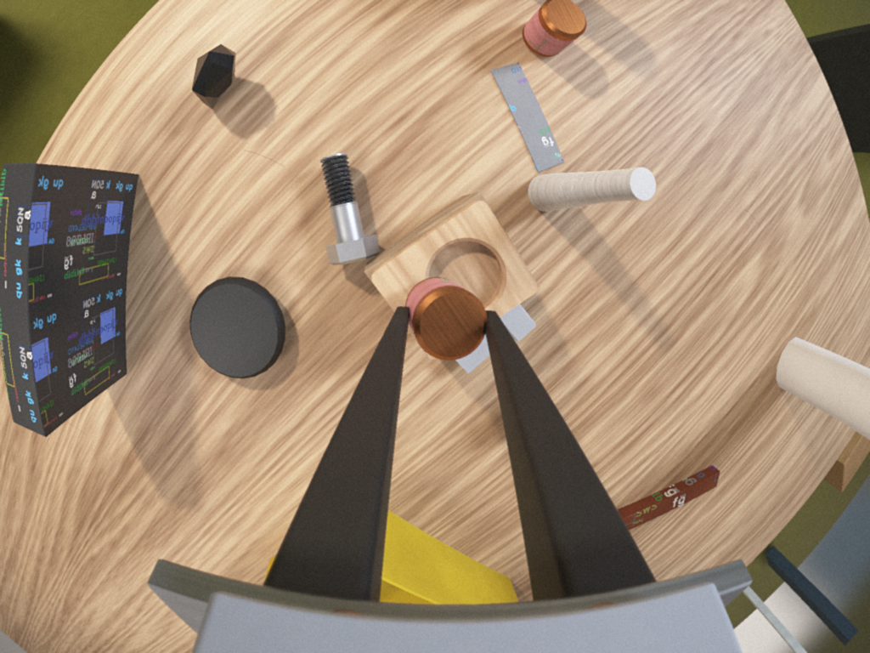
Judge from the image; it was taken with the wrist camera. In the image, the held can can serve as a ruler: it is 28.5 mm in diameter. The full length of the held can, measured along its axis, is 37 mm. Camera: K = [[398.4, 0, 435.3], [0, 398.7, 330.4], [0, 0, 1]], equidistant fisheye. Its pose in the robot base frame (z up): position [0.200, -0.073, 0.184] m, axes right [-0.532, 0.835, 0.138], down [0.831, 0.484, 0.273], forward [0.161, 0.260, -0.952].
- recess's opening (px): (466, 279)
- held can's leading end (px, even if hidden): (435, 307)
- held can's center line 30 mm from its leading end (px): (448, 321)
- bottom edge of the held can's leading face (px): (435, 332)
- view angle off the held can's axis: 15°
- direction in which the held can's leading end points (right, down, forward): [-0.17, -0.25, 0.95]
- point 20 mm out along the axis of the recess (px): (473, 288)

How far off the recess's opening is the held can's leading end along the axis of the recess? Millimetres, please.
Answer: Can't tell exactly from nearly end-on: probably 0 to 11 mm. A side view would settle it.
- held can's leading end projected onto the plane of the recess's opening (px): (434, 305)

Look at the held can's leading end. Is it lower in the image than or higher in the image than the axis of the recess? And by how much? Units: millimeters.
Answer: lower, 12.5 mm

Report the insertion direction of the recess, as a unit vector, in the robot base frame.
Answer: [-0.07, 0.03, -1.00]

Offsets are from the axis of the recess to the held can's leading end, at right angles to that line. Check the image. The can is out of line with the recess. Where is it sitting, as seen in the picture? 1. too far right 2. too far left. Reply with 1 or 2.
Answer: 2

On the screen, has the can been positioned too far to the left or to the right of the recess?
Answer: It has been positioned too far to the left.

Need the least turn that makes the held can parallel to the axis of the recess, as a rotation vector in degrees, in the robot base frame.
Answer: [3, 6, 0]

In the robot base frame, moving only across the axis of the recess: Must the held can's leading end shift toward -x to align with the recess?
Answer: yes

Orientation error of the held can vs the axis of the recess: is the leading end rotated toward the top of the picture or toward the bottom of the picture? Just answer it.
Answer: down

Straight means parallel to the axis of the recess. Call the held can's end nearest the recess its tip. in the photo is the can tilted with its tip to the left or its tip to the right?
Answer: left

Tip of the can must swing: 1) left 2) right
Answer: 2

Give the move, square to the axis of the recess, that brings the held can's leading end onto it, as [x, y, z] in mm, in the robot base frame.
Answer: [-18.5, 5.7, 1.4]
